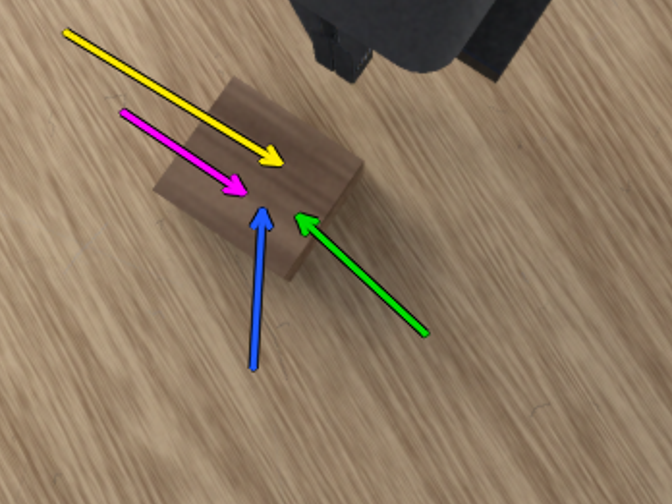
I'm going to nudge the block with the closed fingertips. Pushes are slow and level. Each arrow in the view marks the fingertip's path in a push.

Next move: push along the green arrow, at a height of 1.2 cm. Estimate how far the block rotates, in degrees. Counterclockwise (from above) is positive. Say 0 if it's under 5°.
0
